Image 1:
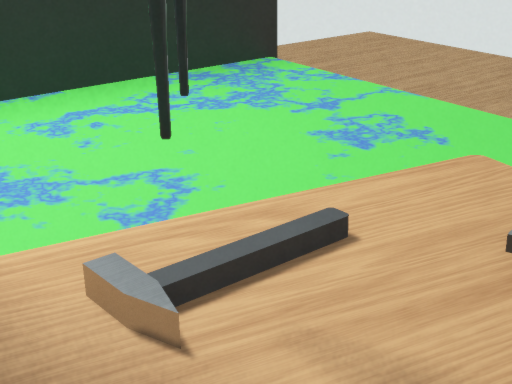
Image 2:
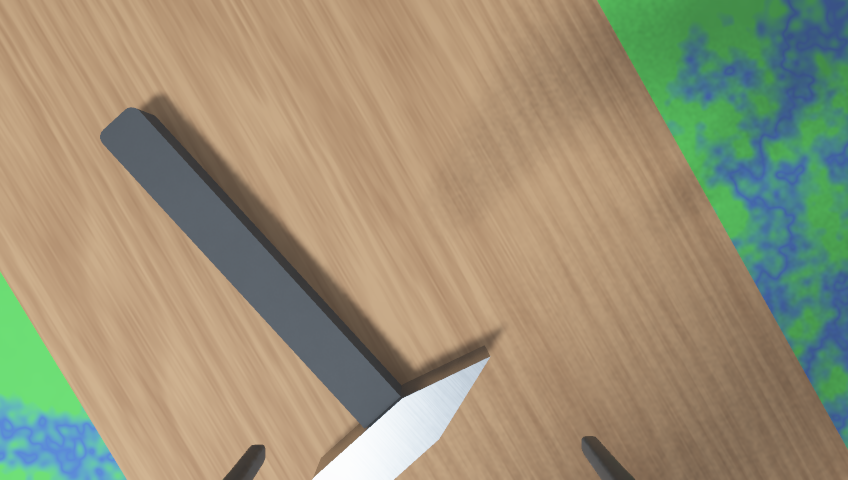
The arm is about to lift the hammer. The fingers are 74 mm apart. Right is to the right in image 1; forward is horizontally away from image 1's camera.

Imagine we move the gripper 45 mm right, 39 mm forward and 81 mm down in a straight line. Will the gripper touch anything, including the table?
No
